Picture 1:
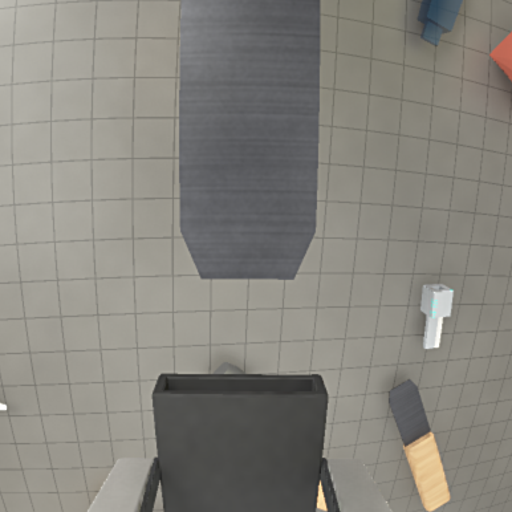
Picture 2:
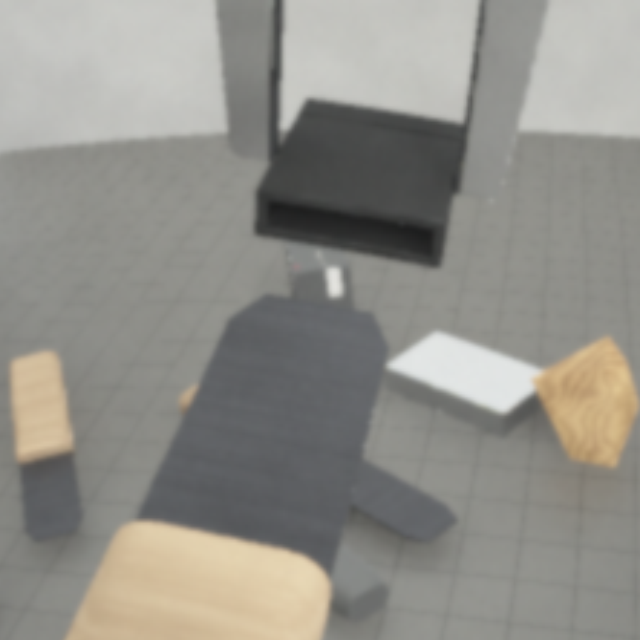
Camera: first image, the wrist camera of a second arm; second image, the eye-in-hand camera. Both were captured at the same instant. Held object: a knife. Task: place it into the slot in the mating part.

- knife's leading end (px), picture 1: [247, 278]
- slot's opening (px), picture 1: [240, 383]
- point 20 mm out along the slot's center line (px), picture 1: [241, 266]
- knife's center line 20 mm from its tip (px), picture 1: [248, 154]
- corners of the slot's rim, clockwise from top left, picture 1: [167, 377], [312, 377], [316, 390], [163, 389]
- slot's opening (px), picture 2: [348, 228]
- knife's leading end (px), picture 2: [319, 304]
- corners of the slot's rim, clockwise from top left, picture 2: [266, 201], [434, 230], [430, 258], [265, 228]
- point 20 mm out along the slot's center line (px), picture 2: [325, 294]
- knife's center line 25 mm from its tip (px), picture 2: [281, 411]
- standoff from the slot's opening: 17.1 mm
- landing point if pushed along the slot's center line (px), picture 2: [339, 247]
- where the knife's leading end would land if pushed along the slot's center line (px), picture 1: [246, 375]

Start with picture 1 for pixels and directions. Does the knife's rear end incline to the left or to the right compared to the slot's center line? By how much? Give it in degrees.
0°

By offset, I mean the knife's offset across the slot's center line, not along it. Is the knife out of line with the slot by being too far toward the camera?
No

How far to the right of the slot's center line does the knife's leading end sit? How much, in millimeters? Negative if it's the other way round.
+1.1

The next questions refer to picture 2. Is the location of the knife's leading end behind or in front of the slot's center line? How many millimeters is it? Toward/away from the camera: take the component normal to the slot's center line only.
3.6 mm behind

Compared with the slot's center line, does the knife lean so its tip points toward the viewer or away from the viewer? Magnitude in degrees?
0°
